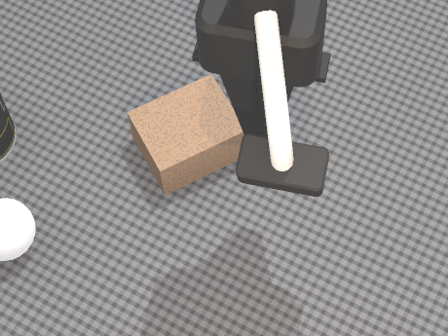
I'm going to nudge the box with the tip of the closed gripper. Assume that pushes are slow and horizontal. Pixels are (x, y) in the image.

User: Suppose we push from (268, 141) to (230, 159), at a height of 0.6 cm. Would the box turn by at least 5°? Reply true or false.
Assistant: true
